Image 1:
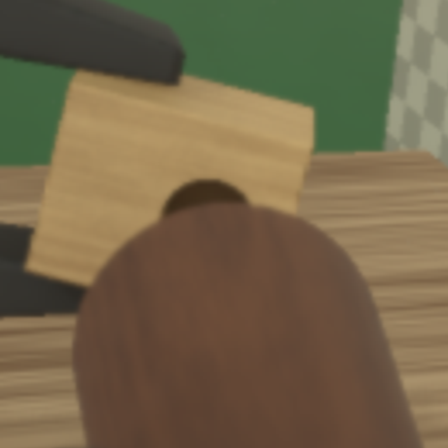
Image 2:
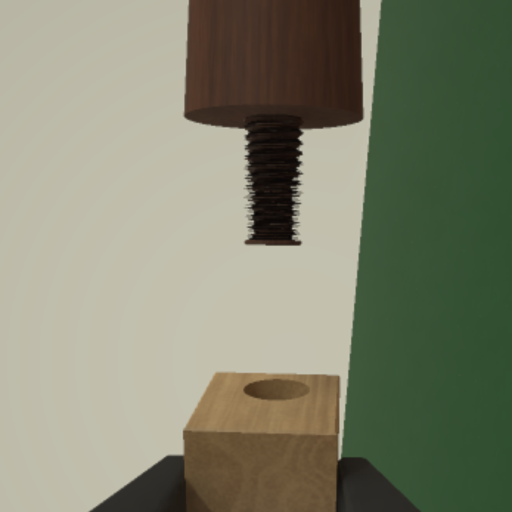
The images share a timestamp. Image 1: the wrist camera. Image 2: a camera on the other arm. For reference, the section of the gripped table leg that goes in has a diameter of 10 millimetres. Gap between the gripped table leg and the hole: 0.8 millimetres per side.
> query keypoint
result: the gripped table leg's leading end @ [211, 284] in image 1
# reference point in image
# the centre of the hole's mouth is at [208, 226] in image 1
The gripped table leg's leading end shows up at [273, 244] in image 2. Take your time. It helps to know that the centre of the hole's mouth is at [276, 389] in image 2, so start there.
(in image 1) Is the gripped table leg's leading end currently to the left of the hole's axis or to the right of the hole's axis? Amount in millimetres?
Right, 1.6 mm

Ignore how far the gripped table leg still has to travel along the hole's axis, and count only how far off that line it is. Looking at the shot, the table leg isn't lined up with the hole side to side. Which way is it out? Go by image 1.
Right

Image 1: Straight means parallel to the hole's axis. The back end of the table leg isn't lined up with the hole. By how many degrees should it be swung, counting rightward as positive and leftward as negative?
-7°

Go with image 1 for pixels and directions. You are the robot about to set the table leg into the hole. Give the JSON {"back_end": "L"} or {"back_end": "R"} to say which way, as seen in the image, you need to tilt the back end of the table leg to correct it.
{"back_end": "L"}

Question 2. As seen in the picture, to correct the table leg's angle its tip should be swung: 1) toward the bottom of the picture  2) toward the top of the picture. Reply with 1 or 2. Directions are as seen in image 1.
1

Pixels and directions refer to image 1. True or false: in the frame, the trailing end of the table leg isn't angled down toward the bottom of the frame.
False

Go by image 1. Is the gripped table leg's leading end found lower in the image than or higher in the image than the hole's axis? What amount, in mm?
Higher, 0.3 mm

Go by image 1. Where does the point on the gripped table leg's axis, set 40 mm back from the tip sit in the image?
[249, 433]

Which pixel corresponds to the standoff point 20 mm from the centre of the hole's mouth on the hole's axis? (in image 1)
[198, 274]

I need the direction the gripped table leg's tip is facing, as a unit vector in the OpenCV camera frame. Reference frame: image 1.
[-0.13, -0.25, 0.96]

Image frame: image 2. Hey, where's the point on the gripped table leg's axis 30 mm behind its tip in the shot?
[274, 55]

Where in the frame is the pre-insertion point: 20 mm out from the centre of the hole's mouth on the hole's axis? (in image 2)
[276, 274]

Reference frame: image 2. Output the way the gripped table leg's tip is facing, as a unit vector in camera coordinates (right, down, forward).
[-0.01, 0.99, 0.16]

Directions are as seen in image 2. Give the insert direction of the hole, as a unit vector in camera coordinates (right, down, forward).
[0.00, 0.96, 0.28]

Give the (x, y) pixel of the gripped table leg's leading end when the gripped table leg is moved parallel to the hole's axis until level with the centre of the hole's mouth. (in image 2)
[273, 386]

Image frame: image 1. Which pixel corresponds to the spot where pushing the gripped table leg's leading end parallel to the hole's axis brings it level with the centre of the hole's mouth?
[221, 224]

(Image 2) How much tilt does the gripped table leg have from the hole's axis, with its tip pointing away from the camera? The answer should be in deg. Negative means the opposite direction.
-7

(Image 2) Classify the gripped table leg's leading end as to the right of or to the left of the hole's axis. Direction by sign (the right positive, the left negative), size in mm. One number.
-0.5
